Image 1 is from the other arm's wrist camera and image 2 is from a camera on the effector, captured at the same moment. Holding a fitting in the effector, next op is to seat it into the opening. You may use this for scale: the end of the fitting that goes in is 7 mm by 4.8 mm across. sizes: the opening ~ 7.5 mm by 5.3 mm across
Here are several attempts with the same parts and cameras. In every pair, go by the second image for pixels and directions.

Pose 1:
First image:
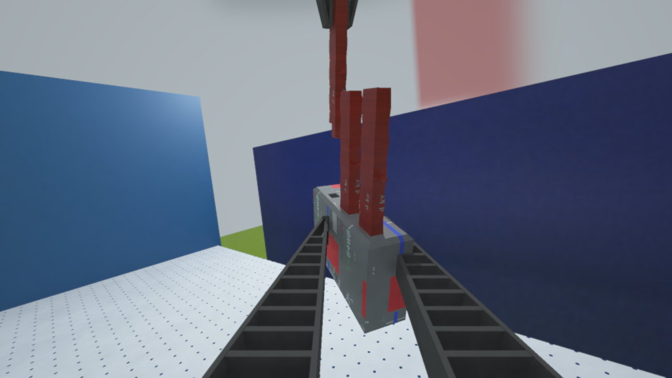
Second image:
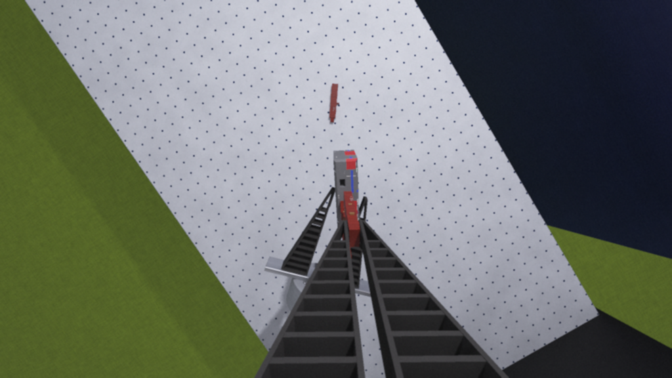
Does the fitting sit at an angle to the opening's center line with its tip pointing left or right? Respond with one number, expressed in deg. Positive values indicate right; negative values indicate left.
-1
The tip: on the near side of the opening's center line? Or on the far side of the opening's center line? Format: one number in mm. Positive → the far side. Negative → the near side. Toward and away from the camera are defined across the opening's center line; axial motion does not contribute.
-1.0
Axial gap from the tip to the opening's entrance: 37.6 mm

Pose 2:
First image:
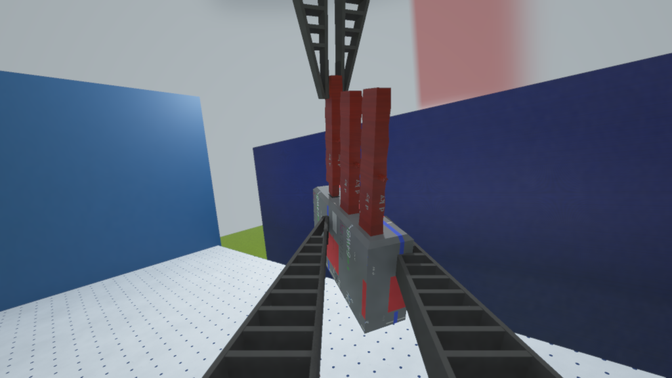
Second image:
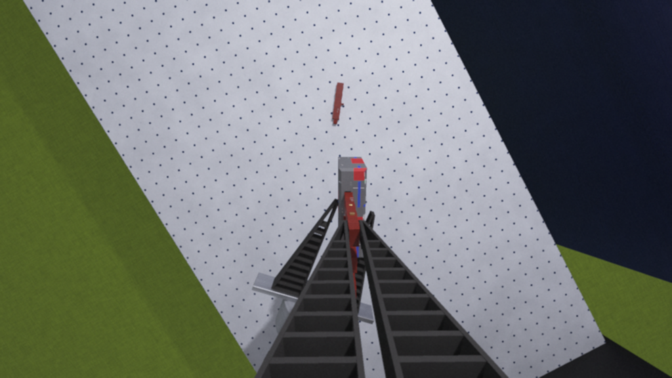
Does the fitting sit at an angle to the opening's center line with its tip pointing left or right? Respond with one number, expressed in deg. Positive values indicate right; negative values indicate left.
0
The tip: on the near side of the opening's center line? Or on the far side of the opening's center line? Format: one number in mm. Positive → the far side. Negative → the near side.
0.0
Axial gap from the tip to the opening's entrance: 0.5 mm

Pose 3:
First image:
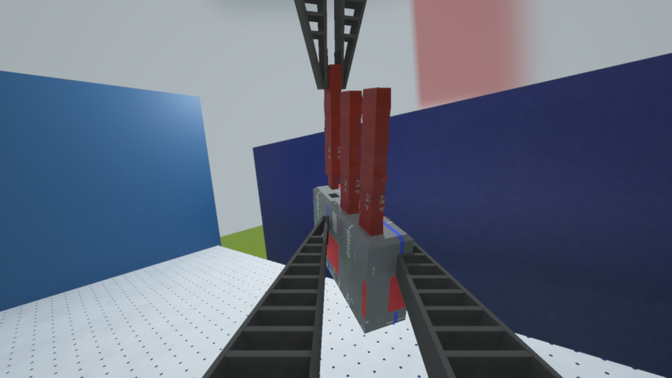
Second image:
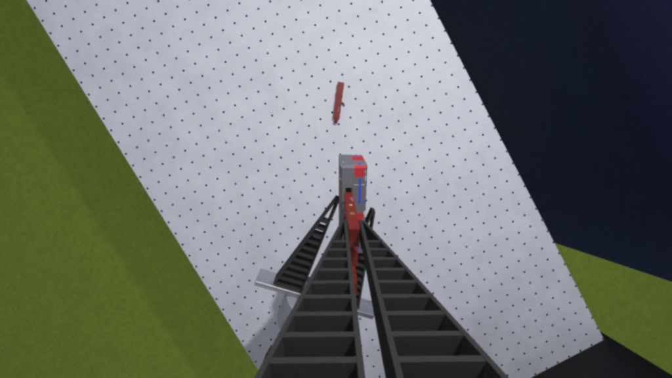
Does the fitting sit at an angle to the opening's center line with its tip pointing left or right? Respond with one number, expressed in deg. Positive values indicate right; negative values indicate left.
0
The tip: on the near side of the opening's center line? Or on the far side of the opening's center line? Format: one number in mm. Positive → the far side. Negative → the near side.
1.2
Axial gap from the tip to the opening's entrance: 5.7 mm

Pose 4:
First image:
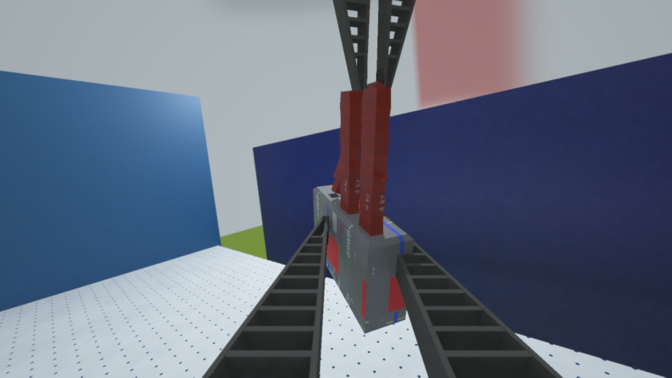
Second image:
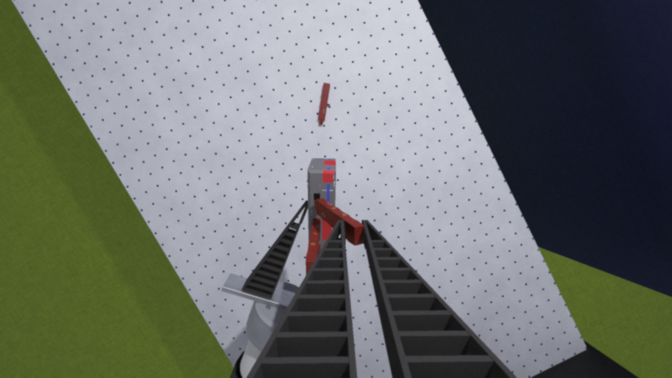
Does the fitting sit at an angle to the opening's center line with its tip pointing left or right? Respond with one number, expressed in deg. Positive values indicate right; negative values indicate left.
-23
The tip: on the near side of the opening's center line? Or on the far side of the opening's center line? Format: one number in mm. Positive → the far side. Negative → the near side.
3.9
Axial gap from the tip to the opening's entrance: 3.3 mm
